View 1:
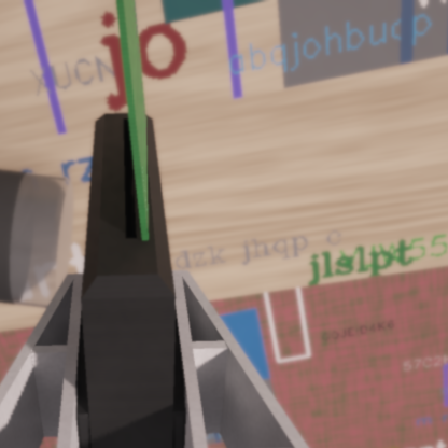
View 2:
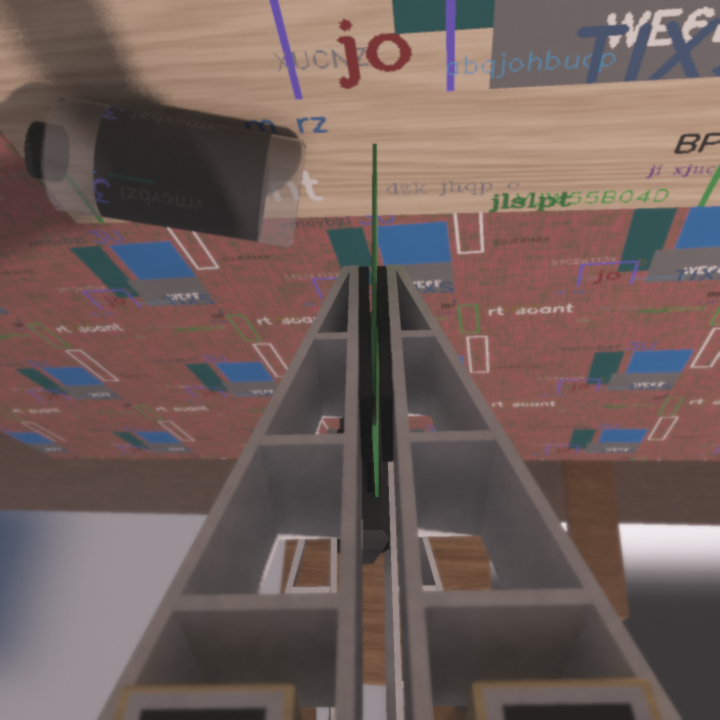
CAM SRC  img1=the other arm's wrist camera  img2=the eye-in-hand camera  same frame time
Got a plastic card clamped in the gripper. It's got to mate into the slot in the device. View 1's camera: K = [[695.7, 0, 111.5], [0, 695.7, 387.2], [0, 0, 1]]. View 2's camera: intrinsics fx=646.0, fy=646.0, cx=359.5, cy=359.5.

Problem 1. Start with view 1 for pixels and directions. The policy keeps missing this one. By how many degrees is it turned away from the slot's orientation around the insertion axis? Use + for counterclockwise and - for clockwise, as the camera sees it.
-2°

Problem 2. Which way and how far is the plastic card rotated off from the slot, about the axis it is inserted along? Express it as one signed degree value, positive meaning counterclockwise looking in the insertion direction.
-2°

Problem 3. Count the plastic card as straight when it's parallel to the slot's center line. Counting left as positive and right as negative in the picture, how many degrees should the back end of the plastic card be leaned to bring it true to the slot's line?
-5°

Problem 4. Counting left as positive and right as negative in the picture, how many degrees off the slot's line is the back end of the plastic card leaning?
5°

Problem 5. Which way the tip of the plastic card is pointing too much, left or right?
It points too much to the right.

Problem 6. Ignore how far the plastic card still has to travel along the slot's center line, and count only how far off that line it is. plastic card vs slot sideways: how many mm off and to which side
3 mm, right

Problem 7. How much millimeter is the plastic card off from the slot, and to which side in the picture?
3 mm to the right

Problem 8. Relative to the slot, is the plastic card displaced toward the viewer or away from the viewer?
Toward the viewer

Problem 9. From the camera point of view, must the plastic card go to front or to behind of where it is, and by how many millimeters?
To behind, 2 mm

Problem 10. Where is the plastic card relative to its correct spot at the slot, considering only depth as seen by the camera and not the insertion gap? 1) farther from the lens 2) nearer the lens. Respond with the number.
2

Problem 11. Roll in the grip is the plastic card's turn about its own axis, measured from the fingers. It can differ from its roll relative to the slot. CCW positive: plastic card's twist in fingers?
-2°

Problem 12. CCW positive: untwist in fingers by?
+2°

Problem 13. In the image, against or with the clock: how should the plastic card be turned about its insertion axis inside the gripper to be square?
against the clock
